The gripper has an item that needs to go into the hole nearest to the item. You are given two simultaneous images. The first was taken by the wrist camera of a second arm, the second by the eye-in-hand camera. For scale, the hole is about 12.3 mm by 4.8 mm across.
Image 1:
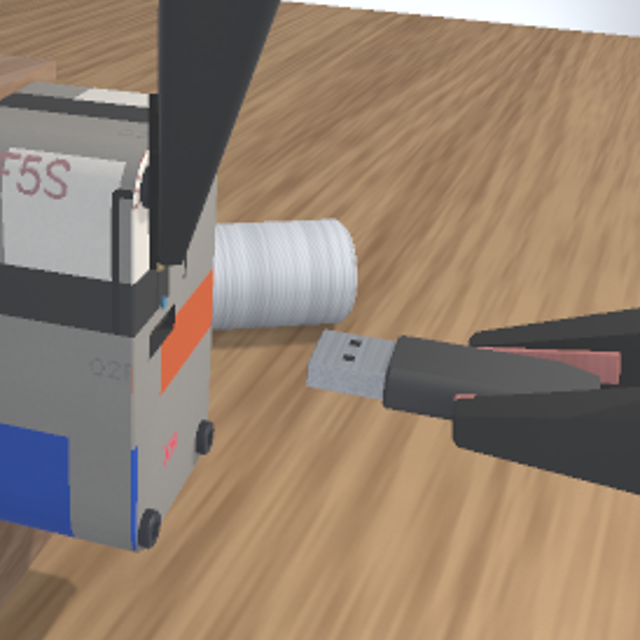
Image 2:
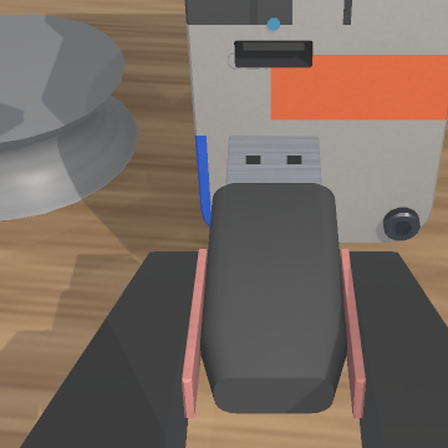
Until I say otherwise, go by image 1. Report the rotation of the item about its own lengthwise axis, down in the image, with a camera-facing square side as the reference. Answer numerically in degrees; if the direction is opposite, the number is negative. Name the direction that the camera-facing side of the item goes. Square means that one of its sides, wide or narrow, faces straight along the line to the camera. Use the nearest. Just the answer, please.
+28

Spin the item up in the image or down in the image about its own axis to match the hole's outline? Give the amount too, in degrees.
0 degrees

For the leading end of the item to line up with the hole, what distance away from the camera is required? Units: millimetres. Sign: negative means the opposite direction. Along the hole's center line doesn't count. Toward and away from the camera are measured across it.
0.0
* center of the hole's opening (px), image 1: [162, 330]
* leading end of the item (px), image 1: [315, 357]
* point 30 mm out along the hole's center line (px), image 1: [342, 361]
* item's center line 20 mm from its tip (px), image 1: [443, 379]
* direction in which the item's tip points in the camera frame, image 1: [-0.94, -0.16, 0.29]
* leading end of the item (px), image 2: [273, 148]
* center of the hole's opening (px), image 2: [273, 54]
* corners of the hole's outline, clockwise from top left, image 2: [234, 40], [313, 40], [312, 67], [235, 67]
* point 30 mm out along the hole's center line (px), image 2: [273, 168]
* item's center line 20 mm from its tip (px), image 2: [273, 246]
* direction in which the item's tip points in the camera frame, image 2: [0.00, -0.69, 0.73]
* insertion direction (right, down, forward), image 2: [0.00, -0.69, 0.73]
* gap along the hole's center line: 25.6 mm
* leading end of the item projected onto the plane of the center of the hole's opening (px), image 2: [273, 54]
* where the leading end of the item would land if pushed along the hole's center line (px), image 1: [162, 330]
